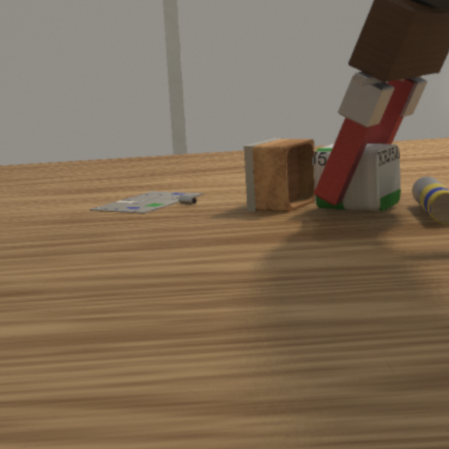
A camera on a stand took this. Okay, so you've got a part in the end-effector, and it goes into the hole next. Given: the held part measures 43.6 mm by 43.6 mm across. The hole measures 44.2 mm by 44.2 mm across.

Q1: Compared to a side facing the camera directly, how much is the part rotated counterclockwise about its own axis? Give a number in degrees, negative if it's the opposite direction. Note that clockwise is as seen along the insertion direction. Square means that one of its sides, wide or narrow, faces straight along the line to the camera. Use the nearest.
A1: +9

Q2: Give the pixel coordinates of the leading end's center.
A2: [326, 175]

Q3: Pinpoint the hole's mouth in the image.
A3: [301, 174]

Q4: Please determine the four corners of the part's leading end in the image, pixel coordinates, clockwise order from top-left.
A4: [312, 151], [337, 143], [339, 198], [315, 208]

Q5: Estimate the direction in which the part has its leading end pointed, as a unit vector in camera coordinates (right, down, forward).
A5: [-0.84, -0.03, 0.54]

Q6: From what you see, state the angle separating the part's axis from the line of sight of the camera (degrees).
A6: 65

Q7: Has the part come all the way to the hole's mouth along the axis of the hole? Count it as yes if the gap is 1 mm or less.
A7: No

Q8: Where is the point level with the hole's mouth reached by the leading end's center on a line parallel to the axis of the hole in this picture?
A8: [301, 174]
